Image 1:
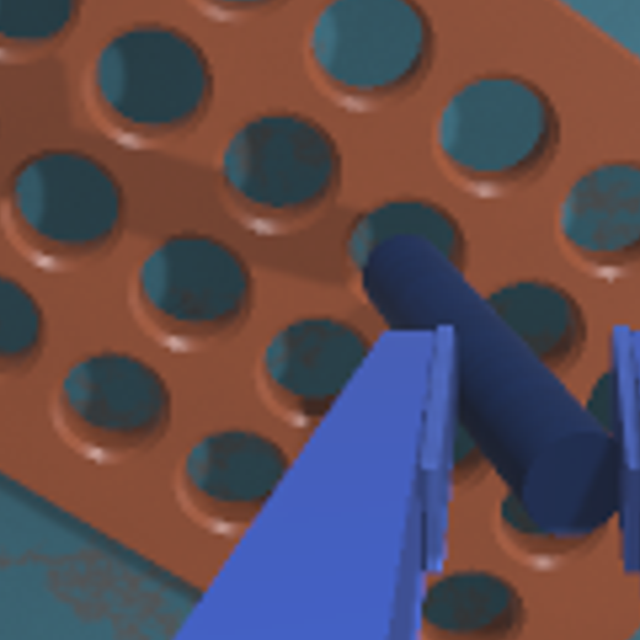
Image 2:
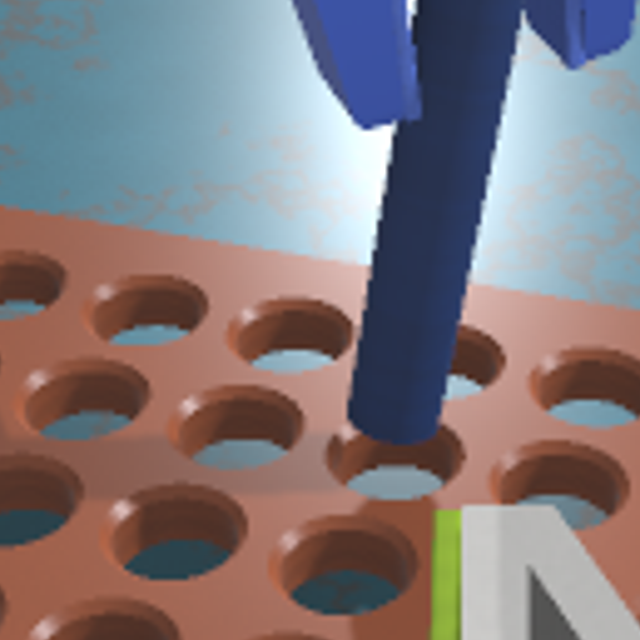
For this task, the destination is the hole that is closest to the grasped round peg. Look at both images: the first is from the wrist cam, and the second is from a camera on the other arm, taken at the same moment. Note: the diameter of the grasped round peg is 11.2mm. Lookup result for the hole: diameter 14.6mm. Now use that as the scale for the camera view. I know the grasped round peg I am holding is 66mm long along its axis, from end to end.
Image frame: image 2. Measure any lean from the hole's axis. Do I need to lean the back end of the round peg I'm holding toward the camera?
Yes.

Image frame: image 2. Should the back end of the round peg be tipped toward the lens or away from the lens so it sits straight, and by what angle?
Toward the lens, 5°

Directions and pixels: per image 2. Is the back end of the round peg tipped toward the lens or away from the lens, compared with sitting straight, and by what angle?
Away from the lens, 5°

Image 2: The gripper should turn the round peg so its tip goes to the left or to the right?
So the tip goes to the right.

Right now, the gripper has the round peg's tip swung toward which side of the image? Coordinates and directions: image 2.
Left
